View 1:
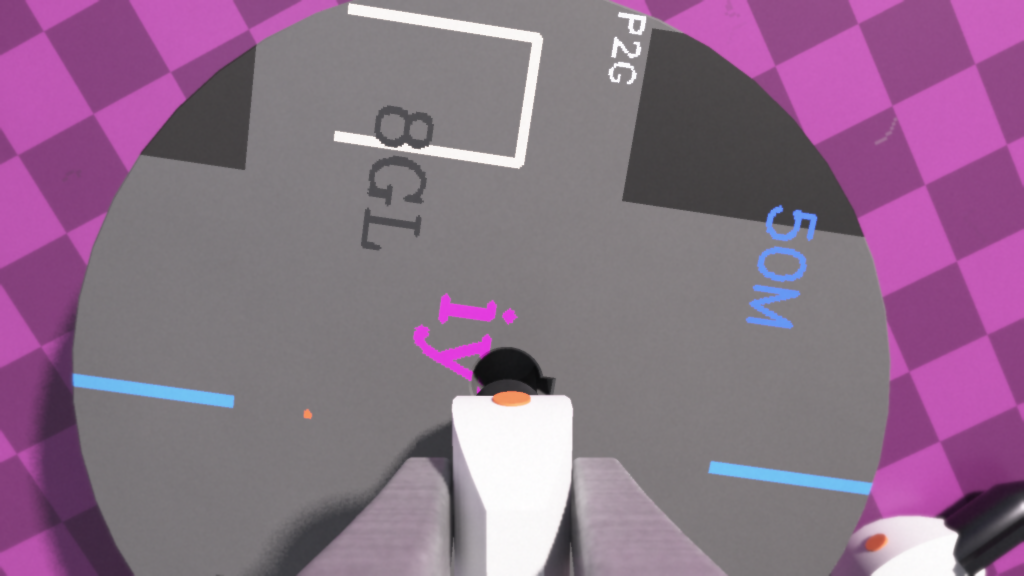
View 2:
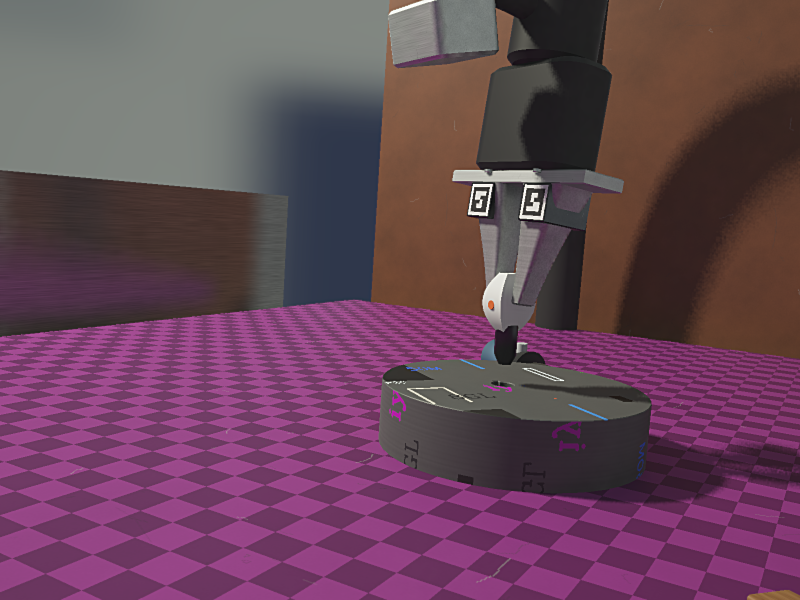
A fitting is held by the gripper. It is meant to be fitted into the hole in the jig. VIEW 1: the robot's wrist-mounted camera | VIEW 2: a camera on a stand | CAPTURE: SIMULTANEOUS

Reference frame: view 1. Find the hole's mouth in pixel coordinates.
x=506, y=383

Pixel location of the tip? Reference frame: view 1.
x=506, y=404

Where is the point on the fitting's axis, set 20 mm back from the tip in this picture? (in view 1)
x=509, y=460

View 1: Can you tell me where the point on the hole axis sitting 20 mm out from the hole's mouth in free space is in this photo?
x=507, y=431

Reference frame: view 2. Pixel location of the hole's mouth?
x=502, y=384

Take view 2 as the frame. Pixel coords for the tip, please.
x=504, y=364

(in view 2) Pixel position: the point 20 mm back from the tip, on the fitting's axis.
x=507, y=322

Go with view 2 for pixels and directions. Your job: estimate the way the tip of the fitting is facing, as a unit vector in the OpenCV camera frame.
[-0.06, 0.99, 0.09]

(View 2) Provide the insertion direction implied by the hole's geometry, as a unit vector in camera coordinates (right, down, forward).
[-0.06, 0.99, 0.11]

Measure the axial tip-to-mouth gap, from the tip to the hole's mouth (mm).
9.7

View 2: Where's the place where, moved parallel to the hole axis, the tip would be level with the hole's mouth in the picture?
x=502, y=384

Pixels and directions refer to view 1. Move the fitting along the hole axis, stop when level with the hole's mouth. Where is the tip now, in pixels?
x=506, y=383

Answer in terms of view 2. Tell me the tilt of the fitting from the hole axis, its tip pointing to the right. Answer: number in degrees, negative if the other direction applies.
0

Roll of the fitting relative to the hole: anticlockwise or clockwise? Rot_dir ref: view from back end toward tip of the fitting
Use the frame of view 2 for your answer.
anticlockwise

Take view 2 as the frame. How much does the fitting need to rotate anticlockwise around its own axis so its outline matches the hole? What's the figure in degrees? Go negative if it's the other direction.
-9

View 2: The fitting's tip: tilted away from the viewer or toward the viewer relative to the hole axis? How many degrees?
1° toward

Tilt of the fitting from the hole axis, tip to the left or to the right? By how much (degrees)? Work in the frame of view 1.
1° left

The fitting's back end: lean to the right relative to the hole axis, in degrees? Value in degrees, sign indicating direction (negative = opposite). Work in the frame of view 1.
+1
